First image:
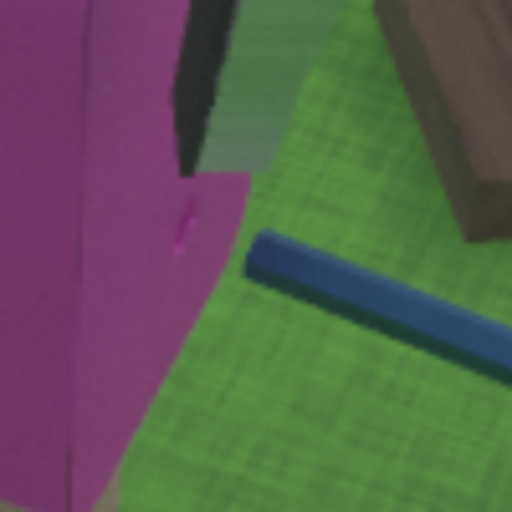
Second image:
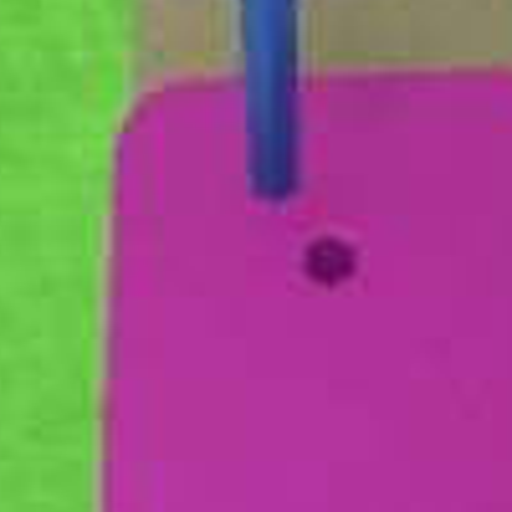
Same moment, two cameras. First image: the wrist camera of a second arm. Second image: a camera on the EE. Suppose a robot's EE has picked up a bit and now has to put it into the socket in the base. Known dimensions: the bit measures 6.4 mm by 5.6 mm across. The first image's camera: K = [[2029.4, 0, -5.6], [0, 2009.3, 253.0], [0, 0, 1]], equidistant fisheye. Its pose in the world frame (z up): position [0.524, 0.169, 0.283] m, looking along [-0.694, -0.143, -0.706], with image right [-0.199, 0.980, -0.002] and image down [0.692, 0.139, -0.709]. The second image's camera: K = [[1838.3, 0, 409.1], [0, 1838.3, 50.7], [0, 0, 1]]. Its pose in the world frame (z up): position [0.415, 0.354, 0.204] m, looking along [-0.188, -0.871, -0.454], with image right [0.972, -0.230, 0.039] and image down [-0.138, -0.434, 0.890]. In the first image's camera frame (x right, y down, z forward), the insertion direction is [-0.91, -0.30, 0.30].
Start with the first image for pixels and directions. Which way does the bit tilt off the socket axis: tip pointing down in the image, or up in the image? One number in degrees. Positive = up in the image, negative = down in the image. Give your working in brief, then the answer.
Tip at x=251, y=251
30 mm back along its center line: x=494, y=350
If it were straight, that would be at x=501, y=330
The difference has a component of 21.7 px down in the image
At about 8.85 px/mm, that's 21.7 / 8.85 = 2.5 mm
Its tail end leans asin(2.5 / 30) = 5° that way, so its tip points up in the image
Answer: 5

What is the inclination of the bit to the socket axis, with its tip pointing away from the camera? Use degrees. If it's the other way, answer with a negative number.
-1

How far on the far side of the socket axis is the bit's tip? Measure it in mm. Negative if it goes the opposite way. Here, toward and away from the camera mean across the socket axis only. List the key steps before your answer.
The first image: tip at x=251, y=251, socket at x=186, y=223
The second image: tip at x=274, y=180, socket at x=329, y=256
Let g be the gap along the axis, d the offset away from the first image's camera, and s the offset downward in the first image
s ≈ 0.8 mm
In the first image it looks 8.2 mm out along the axis: 0.98 g + 0.22 d = 8.2
In the second image it looks -5.4 mm across the axis (right is positive): -0.64 d + 0.77 s = -5.4
Solving: g = 6.3 mm, d = 9.4 mm
Answer: 9.4

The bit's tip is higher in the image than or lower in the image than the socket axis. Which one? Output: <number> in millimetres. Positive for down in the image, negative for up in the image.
0.8
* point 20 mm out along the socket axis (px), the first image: x=357, y=277
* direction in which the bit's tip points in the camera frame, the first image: [-0.88, -0.37, 0.28]
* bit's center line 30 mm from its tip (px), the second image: x=269, y=48
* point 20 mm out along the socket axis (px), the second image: x=322, y=191
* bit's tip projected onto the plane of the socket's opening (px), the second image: x=277, y=201
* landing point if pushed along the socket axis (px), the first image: x=200, y=236
